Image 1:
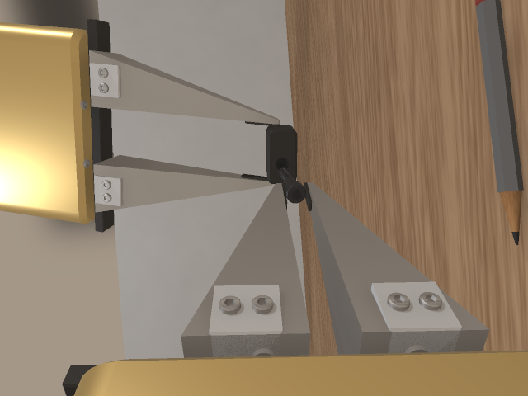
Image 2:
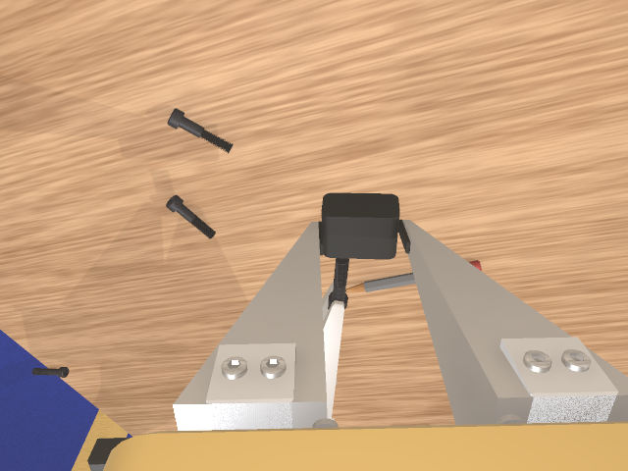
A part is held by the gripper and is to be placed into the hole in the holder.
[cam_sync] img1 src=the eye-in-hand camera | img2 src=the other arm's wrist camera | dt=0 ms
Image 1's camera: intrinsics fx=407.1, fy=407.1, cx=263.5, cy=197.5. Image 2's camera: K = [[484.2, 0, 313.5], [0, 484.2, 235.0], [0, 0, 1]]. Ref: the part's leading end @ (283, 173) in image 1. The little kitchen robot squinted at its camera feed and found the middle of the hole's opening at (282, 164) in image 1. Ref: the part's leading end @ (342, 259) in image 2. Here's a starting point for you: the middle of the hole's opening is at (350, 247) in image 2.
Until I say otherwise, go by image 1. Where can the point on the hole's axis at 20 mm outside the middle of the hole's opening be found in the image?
(285, 172)
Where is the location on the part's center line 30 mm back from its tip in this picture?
(295, 192)
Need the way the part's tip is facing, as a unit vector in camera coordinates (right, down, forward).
[-0.14, -0.35, 0.93]
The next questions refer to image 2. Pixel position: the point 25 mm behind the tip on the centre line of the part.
(338, 294)
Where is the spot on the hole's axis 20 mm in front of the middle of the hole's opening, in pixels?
(349, 281)
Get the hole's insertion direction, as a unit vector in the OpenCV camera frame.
[-0.03, -0.78, -0.63]
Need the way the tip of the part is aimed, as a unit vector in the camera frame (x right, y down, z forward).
[0.03, -0.69, -0.72]
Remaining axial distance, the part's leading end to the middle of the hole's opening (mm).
6.6 mm
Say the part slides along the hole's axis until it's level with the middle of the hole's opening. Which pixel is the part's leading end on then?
(342, 247)
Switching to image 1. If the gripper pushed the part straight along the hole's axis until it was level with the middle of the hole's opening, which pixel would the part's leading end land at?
(282, 170)
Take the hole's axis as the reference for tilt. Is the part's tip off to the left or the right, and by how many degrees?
The left, 6.7°
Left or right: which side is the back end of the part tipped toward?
Right
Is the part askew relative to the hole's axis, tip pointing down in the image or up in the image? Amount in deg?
up, 4.2°
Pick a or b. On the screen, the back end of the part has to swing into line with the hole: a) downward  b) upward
b
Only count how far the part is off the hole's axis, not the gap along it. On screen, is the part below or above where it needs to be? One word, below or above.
below
